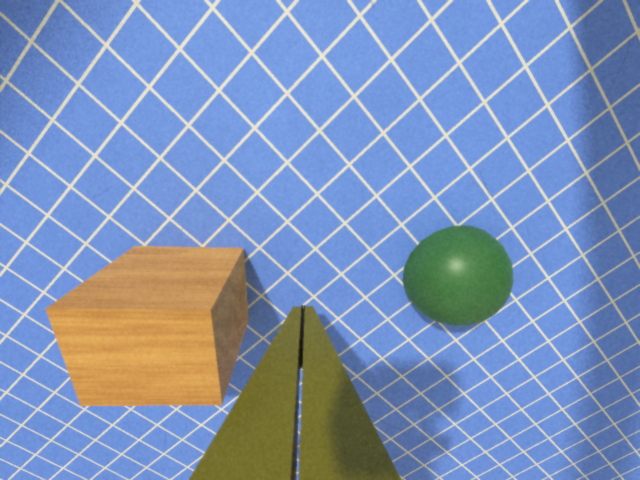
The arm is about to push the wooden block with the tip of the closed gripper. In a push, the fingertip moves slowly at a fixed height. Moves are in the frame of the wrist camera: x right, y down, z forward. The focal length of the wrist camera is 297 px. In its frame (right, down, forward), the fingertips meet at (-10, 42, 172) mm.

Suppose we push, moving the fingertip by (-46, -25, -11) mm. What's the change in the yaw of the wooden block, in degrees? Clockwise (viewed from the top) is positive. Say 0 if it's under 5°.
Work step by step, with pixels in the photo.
The push goes from (303, 313) to (217, 272).
In the photo, it goes mostly left.
The center of mass is at (173, 316). Projected to the push's height, it's at (183, 301).
The push's line passes above the center of mass.
Pushing left, above the center of mass, turns it counterclockwise.
Answer: -17
